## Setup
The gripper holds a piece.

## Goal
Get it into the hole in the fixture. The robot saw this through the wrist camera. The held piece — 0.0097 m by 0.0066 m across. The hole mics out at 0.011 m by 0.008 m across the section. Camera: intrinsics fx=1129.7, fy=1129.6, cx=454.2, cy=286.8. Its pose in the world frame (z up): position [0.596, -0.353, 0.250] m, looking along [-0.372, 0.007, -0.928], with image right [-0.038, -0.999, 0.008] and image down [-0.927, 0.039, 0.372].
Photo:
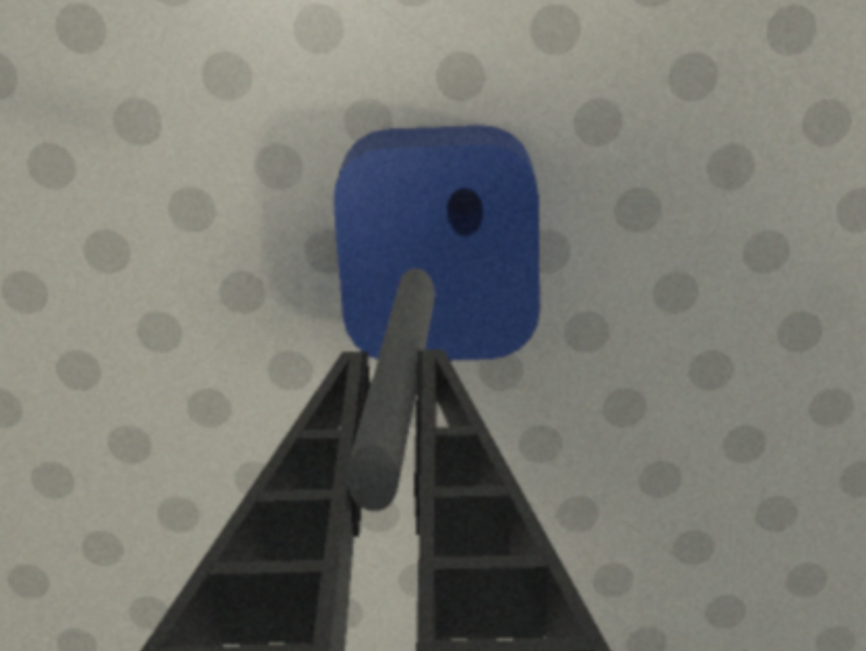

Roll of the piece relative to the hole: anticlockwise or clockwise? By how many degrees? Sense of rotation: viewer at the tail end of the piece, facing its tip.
clockwise, 1.0 degrees
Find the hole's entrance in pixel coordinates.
[464, 212]
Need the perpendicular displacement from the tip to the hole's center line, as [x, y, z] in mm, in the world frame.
[0.7, -9.5, 0.0]
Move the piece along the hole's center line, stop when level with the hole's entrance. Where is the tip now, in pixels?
[421, 217]
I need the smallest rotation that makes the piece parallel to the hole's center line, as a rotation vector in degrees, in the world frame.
[3, -2, 0]
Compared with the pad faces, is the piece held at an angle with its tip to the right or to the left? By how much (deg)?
right, 3.4 degrees
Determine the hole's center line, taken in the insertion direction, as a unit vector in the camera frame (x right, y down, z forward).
[-0.01, -0.37, 0.93]
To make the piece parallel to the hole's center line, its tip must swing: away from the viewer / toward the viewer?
toward
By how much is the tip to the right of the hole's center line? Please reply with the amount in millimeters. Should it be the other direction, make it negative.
-9.4
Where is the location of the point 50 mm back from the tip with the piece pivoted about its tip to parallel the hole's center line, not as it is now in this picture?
[408, 428]
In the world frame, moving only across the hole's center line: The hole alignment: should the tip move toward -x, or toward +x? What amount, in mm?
+x, 0.7 mm
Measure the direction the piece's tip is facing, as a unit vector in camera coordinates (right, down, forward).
[0.05, -0.35, 0.94]
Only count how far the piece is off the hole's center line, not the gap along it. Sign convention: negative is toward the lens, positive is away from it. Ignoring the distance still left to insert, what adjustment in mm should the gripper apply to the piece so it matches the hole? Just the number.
-1.2
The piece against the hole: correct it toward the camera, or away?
toward the camera
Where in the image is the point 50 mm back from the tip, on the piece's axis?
[386, 419]
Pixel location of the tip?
[416, 293]
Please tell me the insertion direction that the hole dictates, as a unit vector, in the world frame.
[0.00, 0.00, -1.00]
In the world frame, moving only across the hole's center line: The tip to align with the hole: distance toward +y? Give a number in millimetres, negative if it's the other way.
-9.5
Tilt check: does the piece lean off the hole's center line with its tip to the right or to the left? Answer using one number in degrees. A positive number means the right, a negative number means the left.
3.4
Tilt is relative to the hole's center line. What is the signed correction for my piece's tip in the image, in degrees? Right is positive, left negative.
-3.4°
